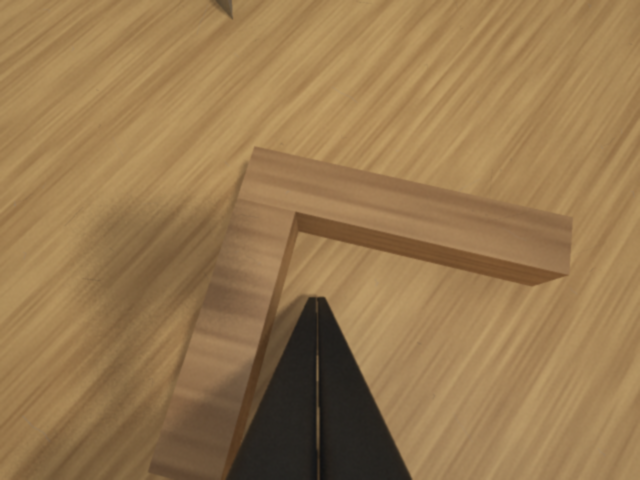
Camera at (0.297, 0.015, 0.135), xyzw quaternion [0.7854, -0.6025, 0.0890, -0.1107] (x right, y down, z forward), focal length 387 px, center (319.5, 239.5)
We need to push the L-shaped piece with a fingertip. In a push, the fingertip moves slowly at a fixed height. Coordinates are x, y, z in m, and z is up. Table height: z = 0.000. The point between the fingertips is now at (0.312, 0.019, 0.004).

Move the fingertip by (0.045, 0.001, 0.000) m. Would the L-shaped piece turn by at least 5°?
No.

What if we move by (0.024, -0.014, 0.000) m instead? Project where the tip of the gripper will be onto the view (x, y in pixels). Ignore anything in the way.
(373, 249)
